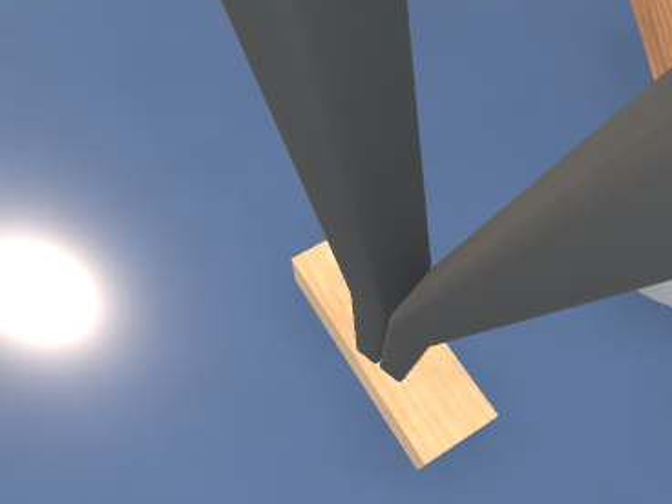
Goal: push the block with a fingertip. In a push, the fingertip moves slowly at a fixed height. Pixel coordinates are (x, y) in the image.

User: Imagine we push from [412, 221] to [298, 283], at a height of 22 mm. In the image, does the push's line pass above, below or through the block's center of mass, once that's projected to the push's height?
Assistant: Above it

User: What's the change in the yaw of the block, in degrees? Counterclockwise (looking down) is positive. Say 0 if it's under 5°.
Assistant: 36
